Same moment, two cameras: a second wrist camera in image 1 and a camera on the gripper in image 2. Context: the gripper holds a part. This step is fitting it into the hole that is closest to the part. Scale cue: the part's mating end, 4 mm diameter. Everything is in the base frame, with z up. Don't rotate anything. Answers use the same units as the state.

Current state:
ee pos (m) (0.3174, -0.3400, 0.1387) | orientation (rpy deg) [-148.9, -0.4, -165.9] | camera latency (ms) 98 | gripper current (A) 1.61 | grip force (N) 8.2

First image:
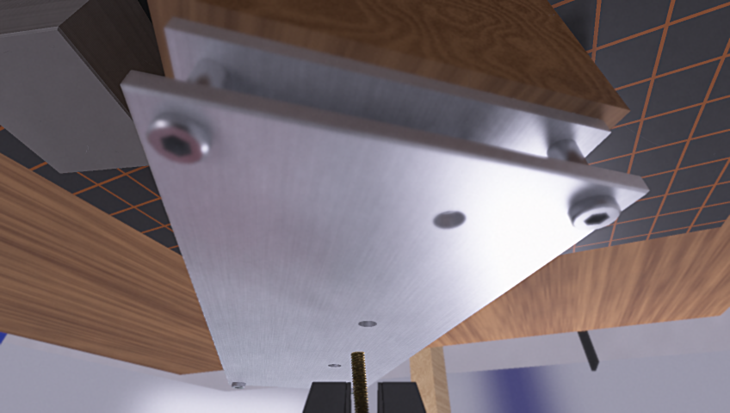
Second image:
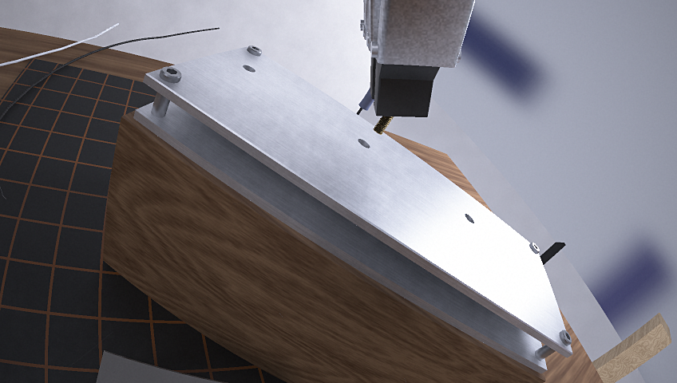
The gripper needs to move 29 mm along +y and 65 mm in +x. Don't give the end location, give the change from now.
(0.0650, 0.0290, 0.0000)

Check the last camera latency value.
98 ms

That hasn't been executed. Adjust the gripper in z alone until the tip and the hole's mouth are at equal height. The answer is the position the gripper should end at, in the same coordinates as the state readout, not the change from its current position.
(0.3174, -0.3400, 0.1309)
